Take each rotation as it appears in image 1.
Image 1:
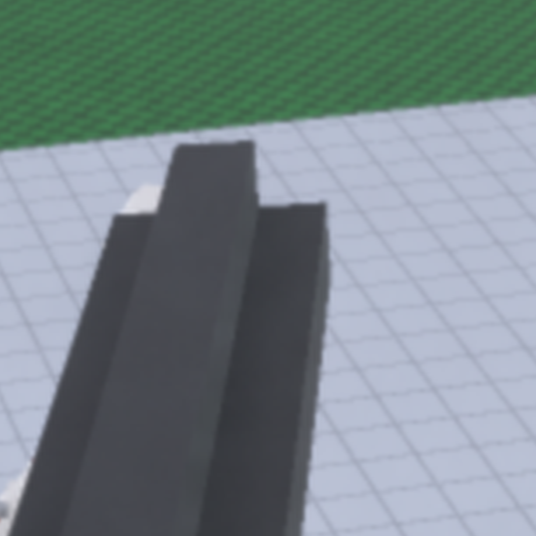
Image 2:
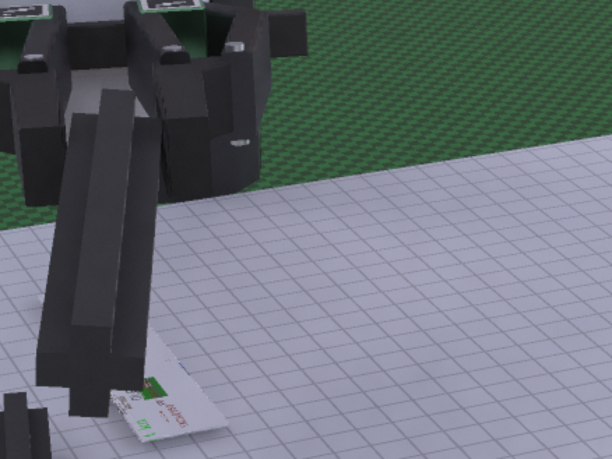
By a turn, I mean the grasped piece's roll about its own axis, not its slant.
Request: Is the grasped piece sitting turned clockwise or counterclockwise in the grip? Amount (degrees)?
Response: 5 degrees counterclockwise
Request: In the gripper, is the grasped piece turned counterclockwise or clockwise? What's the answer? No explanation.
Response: counterclockwise
